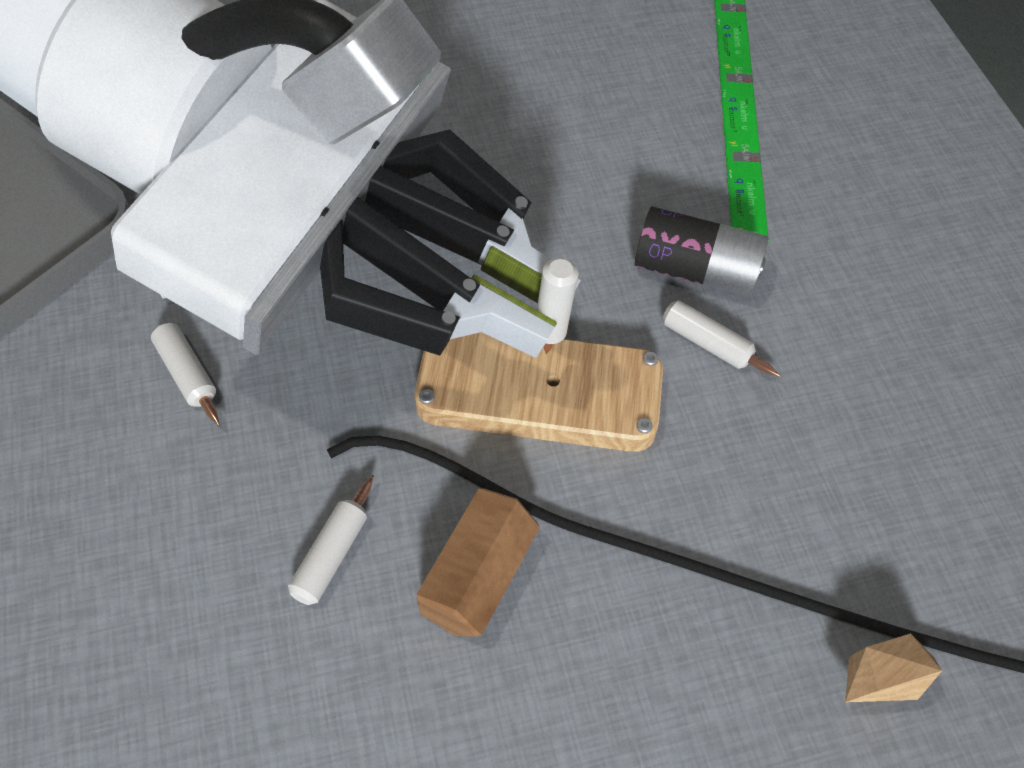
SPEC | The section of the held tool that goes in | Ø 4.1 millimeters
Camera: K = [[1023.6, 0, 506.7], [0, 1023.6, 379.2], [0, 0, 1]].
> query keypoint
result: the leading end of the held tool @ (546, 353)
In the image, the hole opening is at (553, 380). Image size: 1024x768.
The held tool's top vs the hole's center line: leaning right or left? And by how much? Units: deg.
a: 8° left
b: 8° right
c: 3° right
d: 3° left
c
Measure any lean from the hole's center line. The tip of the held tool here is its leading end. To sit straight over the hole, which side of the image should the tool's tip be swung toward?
Right
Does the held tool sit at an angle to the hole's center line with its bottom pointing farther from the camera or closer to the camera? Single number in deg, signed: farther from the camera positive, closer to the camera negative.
1
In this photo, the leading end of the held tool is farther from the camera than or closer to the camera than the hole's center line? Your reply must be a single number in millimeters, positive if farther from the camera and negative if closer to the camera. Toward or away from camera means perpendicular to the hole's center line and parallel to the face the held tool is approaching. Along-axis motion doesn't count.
0.5
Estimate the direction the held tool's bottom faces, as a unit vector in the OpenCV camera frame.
[-0.06, 0.51, 0.86]
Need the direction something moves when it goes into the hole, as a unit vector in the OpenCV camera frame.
[-0.01, 0.53, 0.85]
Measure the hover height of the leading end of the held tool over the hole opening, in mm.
18.2
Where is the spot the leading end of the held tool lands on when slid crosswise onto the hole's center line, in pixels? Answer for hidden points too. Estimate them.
(555, 355)
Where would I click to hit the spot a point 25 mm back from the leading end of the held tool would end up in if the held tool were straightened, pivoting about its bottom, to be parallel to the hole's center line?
(549, 314)
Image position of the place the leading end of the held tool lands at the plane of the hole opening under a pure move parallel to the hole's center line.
(544, 379)
